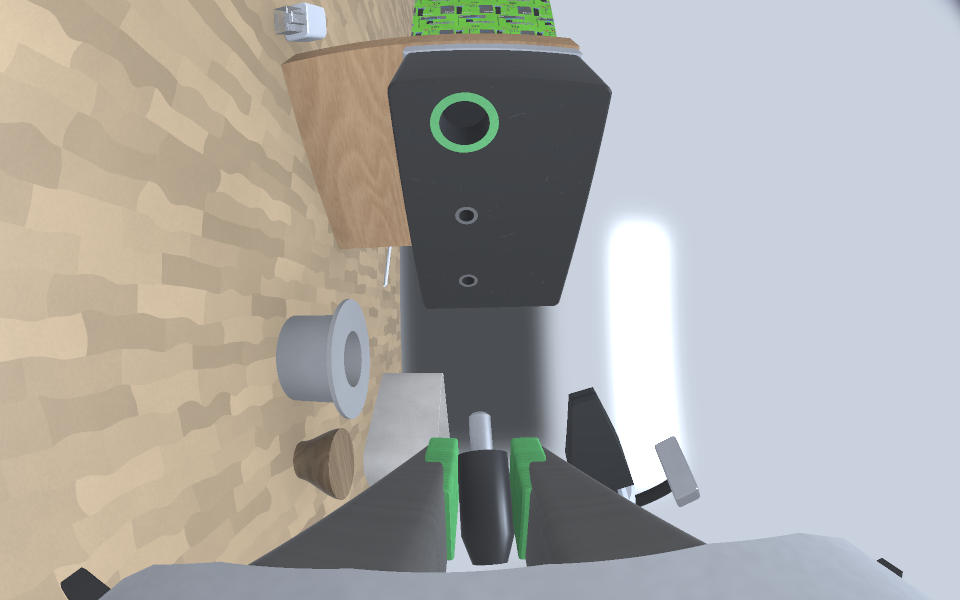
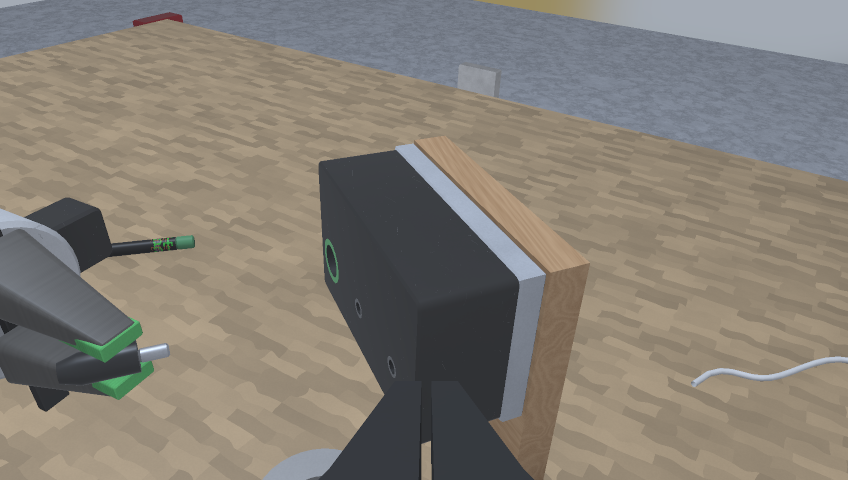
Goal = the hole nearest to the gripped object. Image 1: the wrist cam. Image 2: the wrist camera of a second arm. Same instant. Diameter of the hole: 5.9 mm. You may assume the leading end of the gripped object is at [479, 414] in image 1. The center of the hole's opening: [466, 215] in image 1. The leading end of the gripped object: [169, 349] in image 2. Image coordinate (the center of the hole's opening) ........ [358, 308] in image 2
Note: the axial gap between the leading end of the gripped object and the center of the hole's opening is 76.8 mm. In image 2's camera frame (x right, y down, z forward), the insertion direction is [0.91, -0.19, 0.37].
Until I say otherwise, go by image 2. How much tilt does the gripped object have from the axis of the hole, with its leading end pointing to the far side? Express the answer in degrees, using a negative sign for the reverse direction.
+1
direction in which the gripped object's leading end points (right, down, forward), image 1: [-0.07, -0.80, 0.60]
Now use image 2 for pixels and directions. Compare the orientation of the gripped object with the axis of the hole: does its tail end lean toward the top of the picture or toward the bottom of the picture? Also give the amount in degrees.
up, 1°
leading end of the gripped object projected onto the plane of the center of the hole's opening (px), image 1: [472, 215]
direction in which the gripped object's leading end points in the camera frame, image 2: [0.91, -0.17, 0.39]
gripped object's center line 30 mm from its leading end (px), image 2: [82, 368]
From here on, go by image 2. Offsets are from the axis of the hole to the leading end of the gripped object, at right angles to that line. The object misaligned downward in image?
No
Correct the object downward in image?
Yes
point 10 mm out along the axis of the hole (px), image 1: [466, 233]
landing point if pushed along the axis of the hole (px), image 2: [358, 304]
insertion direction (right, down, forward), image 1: [-0.03, -0.80, 0.60]
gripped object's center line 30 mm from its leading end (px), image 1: [487, 531]
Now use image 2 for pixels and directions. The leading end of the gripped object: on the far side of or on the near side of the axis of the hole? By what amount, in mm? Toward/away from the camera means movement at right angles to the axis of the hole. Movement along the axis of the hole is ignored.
near side, 1.6 mm
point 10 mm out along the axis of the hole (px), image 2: [336, 313]
